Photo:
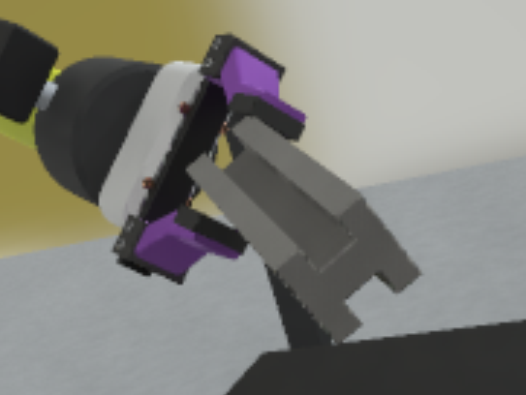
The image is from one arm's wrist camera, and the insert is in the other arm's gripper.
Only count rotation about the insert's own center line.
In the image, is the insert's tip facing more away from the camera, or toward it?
toward

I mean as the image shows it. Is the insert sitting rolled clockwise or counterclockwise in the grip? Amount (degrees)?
21.3 deg clockwise

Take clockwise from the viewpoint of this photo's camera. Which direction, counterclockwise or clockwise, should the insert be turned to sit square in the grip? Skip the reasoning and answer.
counterclockwise
